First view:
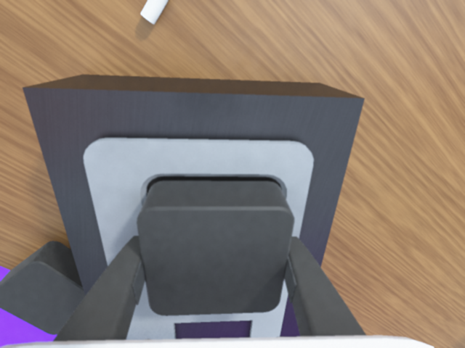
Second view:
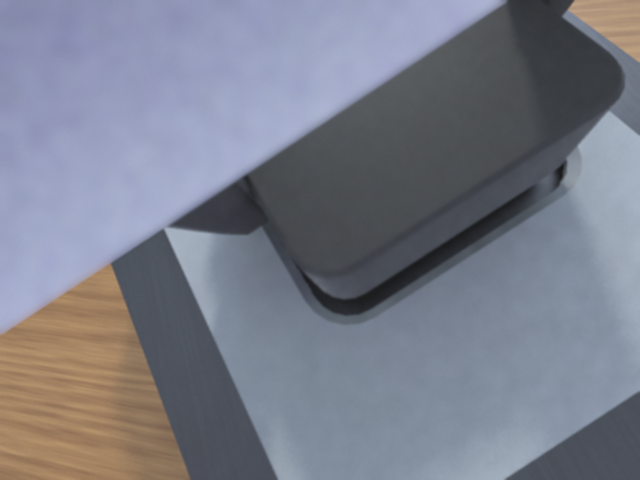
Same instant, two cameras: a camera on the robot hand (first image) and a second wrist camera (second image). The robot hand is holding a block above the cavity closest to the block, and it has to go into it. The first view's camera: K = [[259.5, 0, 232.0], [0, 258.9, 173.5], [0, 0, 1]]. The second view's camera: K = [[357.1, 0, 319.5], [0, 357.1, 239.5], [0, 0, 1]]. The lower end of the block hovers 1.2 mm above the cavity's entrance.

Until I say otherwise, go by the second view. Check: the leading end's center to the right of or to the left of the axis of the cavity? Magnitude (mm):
0.0 mm

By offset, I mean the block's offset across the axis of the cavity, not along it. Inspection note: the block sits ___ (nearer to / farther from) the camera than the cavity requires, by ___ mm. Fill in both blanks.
Farther from, 1.3 mm

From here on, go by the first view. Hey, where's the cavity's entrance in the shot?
(214, 234)

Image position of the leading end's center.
(216, 233)

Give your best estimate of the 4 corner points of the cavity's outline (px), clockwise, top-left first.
(142, 177), (285, 178), (270, 278), (155, 281)

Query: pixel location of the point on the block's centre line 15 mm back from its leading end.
(216, 256)

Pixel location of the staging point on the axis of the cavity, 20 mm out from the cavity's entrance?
(215, 264)

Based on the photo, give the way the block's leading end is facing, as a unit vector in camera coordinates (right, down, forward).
[-0.07, -0.44, 0.89]

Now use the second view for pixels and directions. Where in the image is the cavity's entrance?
(376, 143)

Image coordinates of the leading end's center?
(376, 135)

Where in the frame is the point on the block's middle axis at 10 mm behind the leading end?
(374, 107)

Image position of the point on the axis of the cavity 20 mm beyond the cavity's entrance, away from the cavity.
(372, 82)

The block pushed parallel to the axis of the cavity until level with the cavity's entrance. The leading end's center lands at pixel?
(376, 138)

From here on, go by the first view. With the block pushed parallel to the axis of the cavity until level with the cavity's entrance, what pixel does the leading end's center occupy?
(216, 232)
